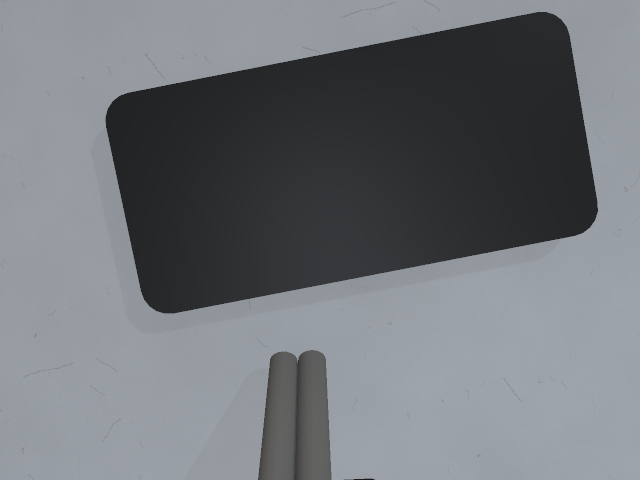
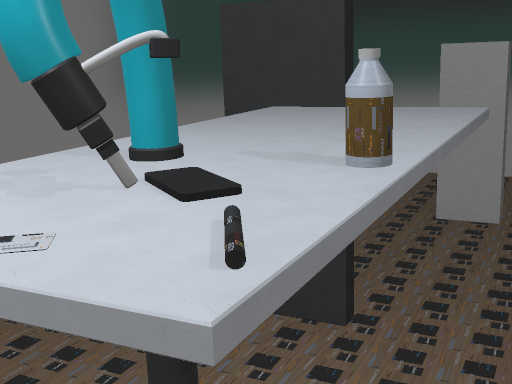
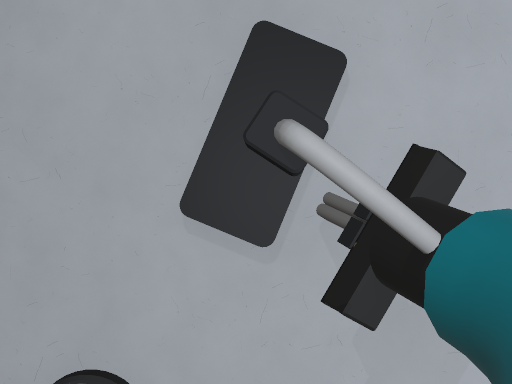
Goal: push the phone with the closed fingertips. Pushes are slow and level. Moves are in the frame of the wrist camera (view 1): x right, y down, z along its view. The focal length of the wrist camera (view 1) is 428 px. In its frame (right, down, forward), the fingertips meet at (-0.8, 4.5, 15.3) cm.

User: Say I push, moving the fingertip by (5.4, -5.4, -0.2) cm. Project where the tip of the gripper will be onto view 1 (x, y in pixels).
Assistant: (452, 213)

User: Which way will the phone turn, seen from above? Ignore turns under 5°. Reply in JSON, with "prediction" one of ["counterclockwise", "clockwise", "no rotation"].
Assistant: {"prediction": "counterclockwise"}

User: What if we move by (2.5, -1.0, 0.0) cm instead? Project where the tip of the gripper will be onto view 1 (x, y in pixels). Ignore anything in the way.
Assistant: (367, 337)

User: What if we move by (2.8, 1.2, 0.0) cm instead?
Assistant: (377, 399)
